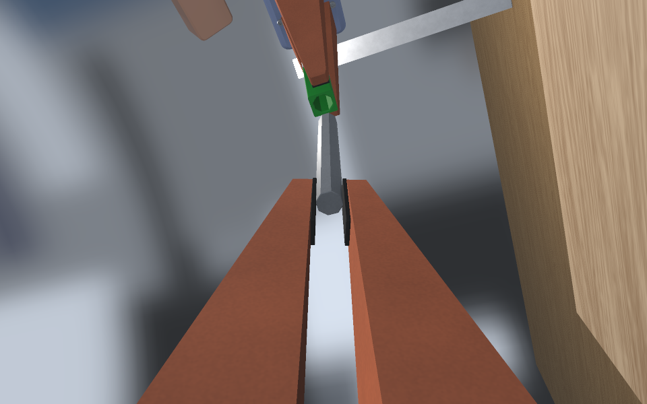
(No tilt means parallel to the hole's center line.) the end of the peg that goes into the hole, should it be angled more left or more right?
left
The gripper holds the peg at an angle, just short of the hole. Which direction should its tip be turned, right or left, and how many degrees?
Left, 4 degrees
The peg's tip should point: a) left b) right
a
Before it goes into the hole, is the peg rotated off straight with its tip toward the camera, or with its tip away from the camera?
It's rotated with its tip away from the camera.
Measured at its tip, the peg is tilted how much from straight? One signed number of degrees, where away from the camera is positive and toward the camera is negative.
+18°
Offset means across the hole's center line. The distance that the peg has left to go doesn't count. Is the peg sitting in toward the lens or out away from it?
out
